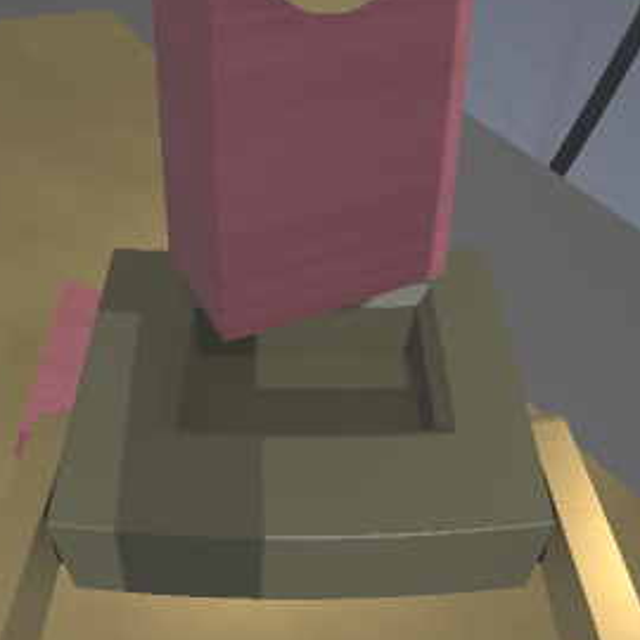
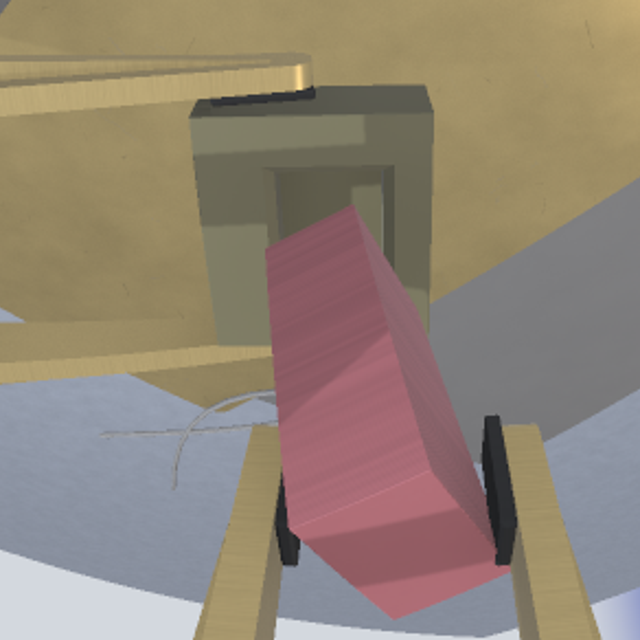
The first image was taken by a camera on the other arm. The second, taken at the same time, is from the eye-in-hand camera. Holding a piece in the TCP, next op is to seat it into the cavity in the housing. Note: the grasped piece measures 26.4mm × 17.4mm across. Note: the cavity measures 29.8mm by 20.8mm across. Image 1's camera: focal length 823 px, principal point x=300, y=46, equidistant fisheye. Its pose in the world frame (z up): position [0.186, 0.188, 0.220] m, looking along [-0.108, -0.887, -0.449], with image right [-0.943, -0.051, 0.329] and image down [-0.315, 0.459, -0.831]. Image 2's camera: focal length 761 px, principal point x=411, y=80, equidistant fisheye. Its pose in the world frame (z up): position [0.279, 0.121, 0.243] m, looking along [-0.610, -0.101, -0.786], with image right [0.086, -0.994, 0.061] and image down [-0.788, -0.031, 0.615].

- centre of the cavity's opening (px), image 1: x=305, y=356
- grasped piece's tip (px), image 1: x=304, y=265
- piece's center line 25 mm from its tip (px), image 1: x=307, y=60
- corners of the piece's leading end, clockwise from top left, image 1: x=169, y=251, x=366, y=202, x=444, y=274, x=223, y=342
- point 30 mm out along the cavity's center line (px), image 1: x=306, y=156
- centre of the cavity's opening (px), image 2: x=331, y=244
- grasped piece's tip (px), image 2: x=343, y=280
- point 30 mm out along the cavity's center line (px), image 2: x=330, y=338
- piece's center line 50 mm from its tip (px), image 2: x=394, y=491
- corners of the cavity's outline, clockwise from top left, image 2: x=273, y=176, x=383, y=174, x=385, y=304, x=284, y=306
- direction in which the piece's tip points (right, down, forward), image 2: [-0.20, -0.33, 0.92]
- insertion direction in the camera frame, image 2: [-0.09, -0.32, 0.94]
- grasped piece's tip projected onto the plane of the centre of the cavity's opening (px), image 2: x=343, y=243
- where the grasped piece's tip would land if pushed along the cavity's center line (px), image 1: x=303, y=342
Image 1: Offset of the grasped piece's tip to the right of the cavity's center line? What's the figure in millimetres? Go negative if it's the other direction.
0
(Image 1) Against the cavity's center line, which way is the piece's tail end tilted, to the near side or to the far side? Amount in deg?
far side, 7 degrees
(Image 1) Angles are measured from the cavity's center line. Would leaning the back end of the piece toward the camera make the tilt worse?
No
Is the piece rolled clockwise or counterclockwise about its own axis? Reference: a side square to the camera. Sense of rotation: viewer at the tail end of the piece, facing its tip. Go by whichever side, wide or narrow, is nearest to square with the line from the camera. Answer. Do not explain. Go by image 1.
counterclockwise
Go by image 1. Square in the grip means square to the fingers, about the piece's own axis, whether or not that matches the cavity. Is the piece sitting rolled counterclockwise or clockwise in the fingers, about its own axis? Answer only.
counterclockwise
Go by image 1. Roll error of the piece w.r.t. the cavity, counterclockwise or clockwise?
counterclockwise
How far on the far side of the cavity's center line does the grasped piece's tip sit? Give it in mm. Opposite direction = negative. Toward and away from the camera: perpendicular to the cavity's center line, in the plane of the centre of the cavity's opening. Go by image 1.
2
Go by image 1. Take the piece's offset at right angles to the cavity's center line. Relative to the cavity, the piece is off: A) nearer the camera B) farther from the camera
B
